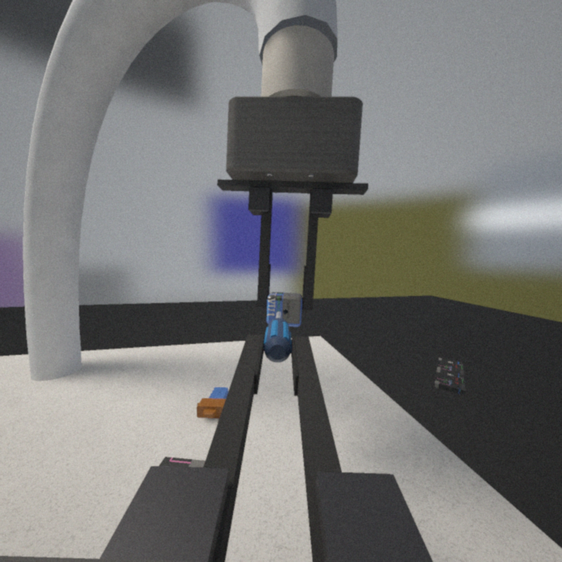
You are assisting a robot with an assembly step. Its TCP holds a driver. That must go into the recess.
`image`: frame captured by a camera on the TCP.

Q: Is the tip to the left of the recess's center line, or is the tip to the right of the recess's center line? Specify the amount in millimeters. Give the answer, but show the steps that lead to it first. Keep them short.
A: Tip at [279, 313], recess at [285, 311]
Gap along the axis ≈ 15.9 mm
Pushed straight in, it lands at [280, 308]
Its miss has a component of 5.6 px to the left
Scale that way ≈ 1.11 px/mm
Offset = 5.6 / 1.11 = 5.0 mm
Final answer: left, 5.0 mm
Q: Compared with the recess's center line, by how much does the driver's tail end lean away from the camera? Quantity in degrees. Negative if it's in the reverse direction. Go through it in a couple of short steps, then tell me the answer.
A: Tip at [279, 313]
50 mm back along its center line: [278, 334]
If it were straight, that would be at [271, 336]
The difference has a component of 3.1 px nearer to the camera
At about 1.48 px/mm, that's 3.1 / 1.48 = 2.1 mm
Its tail end leans asin(2.1 / 50) = 2° that way, so its tip points further from the camera
Final answer: -2
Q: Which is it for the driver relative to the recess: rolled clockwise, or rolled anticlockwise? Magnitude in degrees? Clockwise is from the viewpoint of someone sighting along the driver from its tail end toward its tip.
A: Can't tell exactly from this view: probably between 17° clockwise and 31° anticlockwise. I'd look again from closer, or from another side.
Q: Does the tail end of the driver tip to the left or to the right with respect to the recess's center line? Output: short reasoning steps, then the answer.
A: Tip at [279, 313]
50 mm back along its center line: [278, 334]
If it were straight, that would be at [271, 336]
The difference has a component of 6.2 px to the right
At about 1.57 px/mm, that's 6.2 / 1.57 = 3.9 mm
Its tail end leans asin(3.9 / 50) = 4° that way, so its tip points to the left
Final answer: right
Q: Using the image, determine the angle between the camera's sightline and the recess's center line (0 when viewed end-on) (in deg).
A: 17°
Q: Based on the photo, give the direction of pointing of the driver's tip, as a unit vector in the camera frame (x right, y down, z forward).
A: [0.00, -0.15, 0.99]
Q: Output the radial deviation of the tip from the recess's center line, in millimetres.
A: 5.3 mm
